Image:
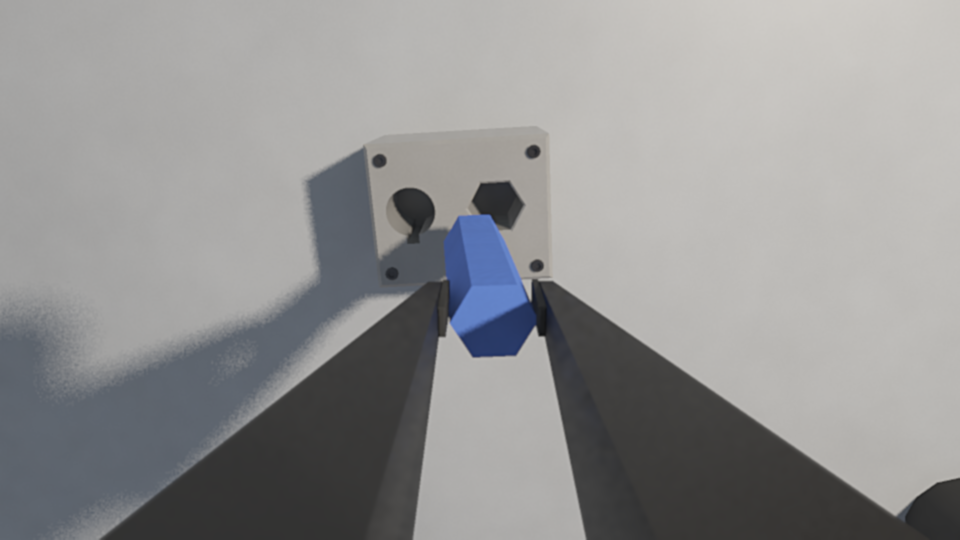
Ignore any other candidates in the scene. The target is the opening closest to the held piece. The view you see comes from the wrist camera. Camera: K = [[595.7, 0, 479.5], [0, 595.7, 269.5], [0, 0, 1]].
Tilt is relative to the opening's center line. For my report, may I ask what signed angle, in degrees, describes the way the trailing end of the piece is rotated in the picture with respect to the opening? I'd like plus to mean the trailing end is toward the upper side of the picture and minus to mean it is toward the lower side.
-2°
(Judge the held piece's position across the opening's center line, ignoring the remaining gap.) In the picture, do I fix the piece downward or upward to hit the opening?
Fix it upward in the picture.
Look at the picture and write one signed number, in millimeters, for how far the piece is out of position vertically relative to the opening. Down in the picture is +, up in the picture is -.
+7.0 mm
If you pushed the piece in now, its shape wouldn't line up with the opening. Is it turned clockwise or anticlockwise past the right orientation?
It's turned clockwise past it.
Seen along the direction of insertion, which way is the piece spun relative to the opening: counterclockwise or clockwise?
It's spun clockwise.
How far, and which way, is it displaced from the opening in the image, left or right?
7.2 mm left
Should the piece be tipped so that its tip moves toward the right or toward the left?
Its tip should move toward the right.
